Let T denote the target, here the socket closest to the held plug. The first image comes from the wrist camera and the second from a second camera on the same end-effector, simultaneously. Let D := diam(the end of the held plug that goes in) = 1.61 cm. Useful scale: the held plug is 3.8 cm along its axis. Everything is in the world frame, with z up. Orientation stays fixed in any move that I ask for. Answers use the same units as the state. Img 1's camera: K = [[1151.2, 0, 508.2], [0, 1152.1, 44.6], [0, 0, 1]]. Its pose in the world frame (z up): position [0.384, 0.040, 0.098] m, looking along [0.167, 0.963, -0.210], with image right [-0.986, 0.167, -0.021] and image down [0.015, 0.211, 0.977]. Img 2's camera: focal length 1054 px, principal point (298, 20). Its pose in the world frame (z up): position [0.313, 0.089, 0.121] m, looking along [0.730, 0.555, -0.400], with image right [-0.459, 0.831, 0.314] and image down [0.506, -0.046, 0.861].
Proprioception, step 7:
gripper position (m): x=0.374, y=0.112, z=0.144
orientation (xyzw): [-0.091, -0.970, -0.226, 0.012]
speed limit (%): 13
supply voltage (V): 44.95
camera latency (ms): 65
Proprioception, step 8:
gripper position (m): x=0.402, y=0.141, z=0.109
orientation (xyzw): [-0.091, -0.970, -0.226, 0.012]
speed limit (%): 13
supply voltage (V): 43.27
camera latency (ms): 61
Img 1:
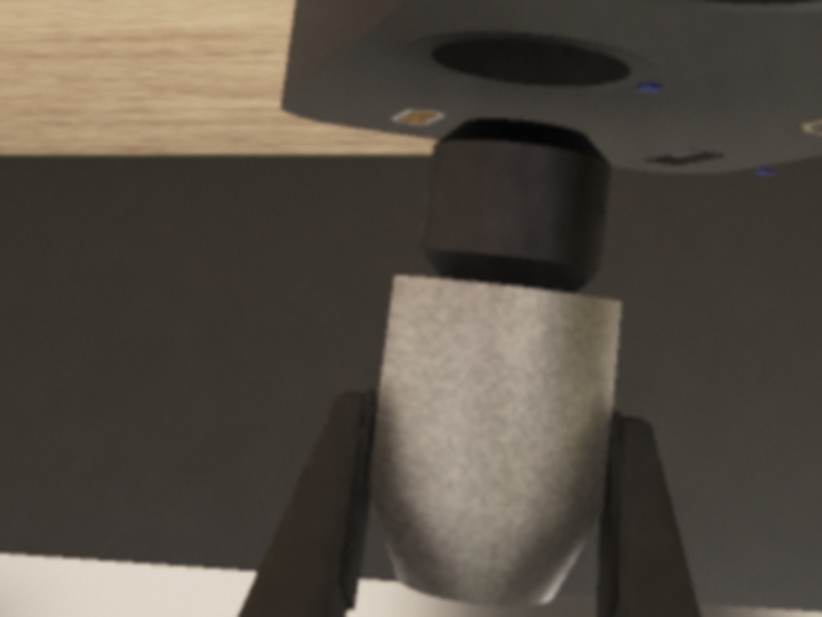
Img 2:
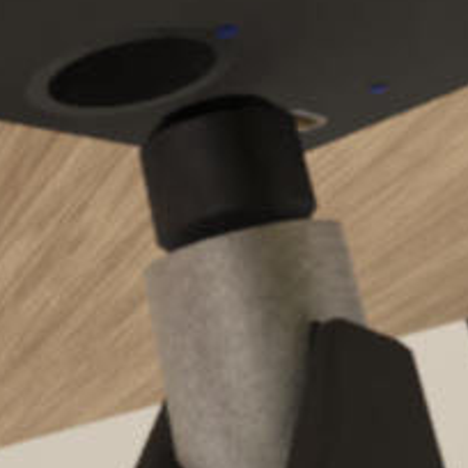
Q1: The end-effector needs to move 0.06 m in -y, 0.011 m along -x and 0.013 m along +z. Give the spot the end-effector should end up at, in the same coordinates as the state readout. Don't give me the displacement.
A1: x=0.391, y=0.081, z=0.122
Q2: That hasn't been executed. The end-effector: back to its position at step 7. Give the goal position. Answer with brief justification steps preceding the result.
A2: Now at x=0.402, y=0.141, z=0.109
Move by x=-0.028, y=-0.029, z=0.035
x: 0.402 - 0.028 = 0.374
y: 0.141 - 0.029 = 0.112
z: 0.109 + 0.035 = 0.144
Answer: x=0.374, y=0.112, z=0.144
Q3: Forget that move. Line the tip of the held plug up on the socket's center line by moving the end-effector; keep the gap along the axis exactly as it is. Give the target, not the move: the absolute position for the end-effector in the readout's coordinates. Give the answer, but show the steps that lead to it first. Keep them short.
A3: Now at x=0.402, y=0.141, z=0.109
Move by x=-0.001, y=-0.008, z=0.000
x: 0.402 - 0.001 = 0.401
y: 0.141 - 0.008 = 0.133
z: 0.109 + 0.000 = 0.109
Answer: x=0.401, y=0.133, z=0.109
